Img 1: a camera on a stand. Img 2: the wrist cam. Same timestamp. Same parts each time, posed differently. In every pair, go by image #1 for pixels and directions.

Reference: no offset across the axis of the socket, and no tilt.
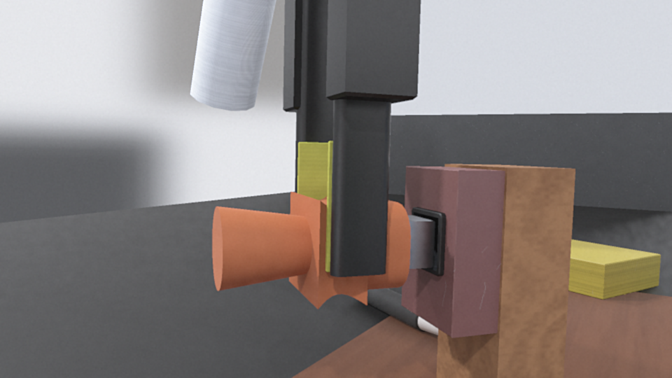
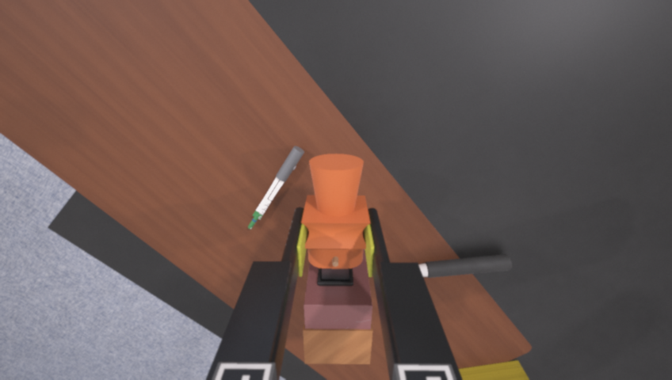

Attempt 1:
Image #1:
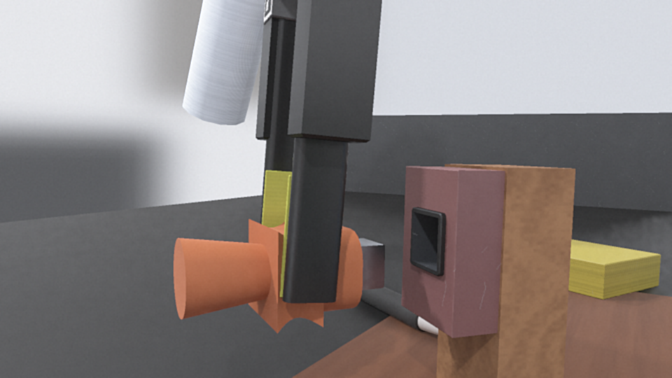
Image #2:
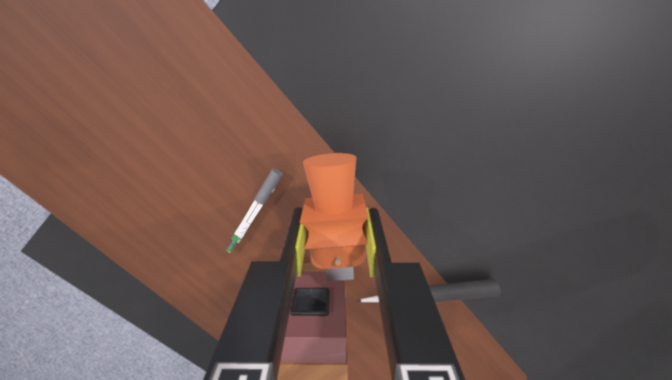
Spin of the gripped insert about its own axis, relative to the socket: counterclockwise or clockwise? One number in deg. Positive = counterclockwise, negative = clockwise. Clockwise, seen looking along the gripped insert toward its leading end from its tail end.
1

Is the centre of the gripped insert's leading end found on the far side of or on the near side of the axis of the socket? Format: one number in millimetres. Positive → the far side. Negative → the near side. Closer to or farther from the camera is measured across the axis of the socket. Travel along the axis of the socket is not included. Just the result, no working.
21

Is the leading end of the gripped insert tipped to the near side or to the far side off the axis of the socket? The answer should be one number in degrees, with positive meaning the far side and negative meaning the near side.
5
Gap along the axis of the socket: 12 mm

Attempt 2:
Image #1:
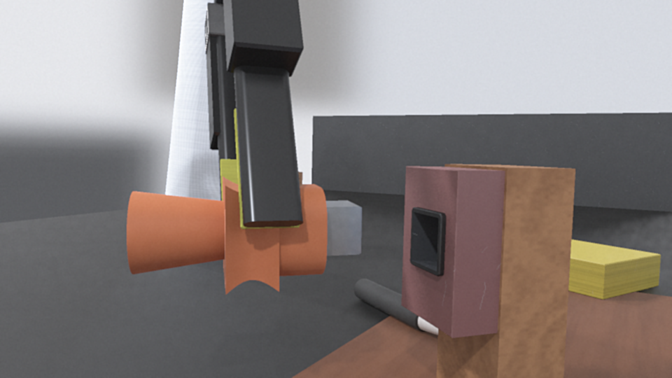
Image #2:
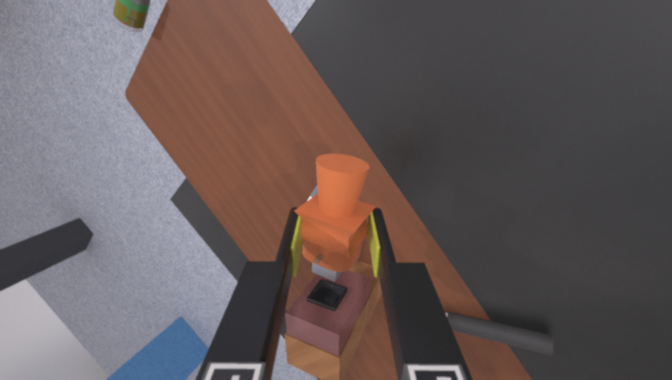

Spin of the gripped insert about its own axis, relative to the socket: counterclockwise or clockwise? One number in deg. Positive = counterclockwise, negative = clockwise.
-1

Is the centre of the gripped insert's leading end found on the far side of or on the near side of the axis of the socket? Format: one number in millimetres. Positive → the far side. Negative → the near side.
3

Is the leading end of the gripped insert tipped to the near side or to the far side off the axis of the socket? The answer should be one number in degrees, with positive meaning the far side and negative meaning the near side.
-6
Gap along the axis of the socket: 27 mm

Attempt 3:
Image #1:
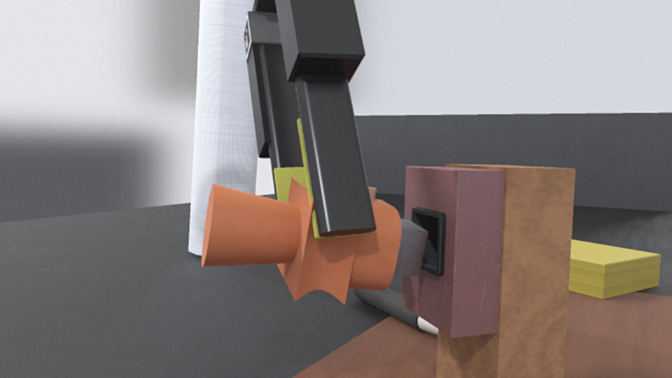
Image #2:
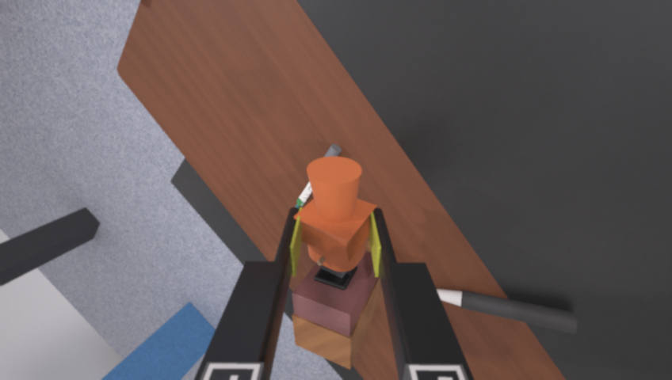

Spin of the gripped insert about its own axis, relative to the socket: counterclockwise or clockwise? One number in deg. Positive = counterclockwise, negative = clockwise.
-7

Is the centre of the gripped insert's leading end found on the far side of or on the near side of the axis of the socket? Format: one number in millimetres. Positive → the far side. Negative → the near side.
1

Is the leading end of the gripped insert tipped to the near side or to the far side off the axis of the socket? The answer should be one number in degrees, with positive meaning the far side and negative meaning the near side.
-1
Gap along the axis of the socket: 4 mm

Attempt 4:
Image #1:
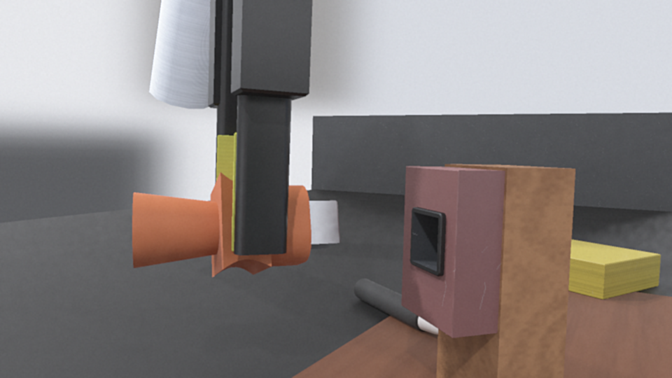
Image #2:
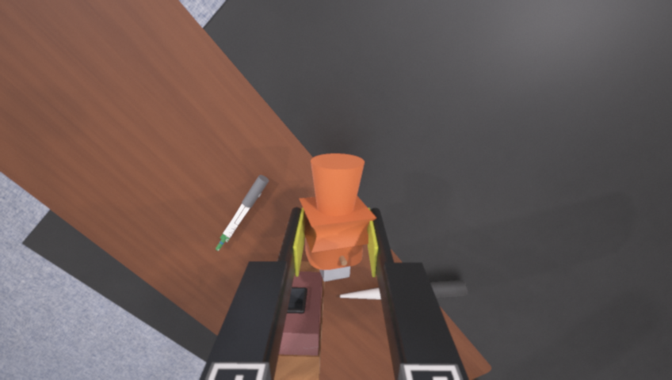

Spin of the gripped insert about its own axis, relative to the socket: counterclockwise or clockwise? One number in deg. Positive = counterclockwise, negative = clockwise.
18

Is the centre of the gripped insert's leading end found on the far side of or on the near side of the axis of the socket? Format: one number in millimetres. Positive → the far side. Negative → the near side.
29

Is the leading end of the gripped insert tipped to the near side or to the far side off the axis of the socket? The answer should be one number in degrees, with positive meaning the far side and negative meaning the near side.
0
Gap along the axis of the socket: 27 mm
